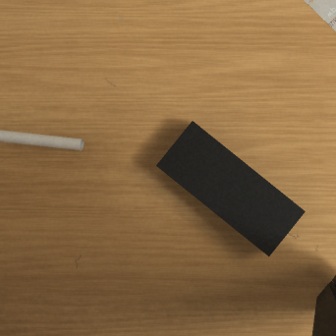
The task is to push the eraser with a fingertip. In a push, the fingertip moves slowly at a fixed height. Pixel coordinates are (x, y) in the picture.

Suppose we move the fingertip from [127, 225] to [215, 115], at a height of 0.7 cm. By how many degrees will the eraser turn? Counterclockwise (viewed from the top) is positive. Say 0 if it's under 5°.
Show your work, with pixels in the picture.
In the picture, it goes mostly up.
The center of mass is at [231, 187].
The push's line passes left of the center of mass.
Pushing up, left of the center of mass, turns it clockwise.
Answer: -55
